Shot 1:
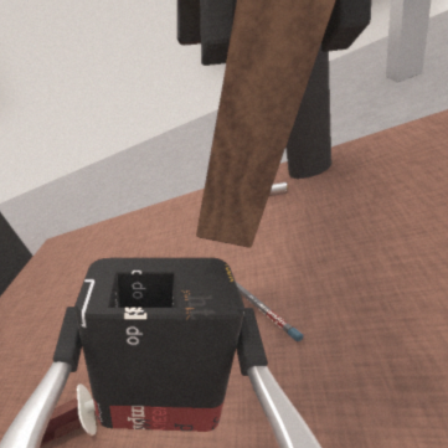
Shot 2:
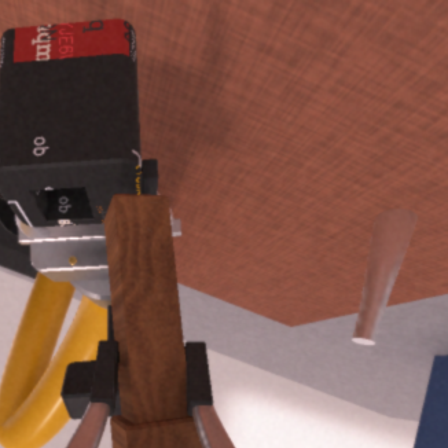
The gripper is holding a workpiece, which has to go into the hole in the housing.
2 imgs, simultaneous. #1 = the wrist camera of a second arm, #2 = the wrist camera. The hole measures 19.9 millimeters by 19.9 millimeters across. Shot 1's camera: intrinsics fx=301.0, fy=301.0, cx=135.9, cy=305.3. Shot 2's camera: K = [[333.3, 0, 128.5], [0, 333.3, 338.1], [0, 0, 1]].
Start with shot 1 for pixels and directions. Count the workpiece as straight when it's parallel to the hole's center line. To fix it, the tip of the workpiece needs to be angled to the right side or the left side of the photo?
It needs to be angled to the right side.

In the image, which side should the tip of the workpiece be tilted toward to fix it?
Right

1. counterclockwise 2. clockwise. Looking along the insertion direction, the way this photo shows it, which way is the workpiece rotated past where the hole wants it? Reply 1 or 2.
2

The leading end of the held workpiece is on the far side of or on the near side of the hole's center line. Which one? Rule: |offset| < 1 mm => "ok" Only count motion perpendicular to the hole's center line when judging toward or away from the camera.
far side

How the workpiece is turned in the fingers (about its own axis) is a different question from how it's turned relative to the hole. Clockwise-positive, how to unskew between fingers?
-17.4°

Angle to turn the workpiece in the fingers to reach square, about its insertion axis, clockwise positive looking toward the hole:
-17.4°

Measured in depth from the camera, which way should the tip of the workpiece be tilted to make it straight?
Toward the camera
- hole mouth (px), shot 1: (143, 288)
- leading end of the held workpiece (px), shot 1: (226, 230)
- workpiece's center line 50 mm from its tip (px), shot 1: (277, 28)
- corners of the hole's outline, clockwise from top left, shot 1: (117, 272), (173, 272), (176, 307), (109, 306)
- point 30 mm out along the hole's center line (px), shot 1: (141, 194)
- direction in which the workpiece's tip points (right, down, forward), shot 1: [-0.01, 0.70, 0.72]
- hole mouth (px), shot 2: (64, 206)
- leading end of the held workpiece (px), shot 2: (133, 206)
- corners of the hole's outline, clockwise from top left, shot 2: (30, 191), (85, 187), (94, 219), (46, 222)
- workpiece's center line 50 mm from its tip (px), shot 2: (148, 357)
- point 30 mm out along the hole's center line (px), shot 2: (63, 278)
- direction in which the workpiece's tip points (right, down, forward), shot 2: [-0.09, -0.99, 0.07]
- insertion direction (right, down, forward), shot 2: [-0.03, -0.98, 0.22]
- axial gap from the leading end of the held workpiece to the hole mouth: 12.6 mm
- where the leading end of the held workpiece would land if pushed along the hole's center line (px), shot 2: (132, 172)
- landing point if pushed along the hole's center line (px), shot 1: (221, 263)

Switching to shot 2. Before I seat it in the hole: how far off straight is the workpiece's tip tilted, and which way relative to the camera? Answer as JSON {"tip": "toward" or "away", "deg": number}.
{"tip": "toward", "deg": 7.8}

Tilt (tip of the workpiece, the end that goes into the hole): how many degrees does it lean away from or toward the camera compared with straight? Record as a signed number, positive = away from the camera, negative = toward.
-7.8°
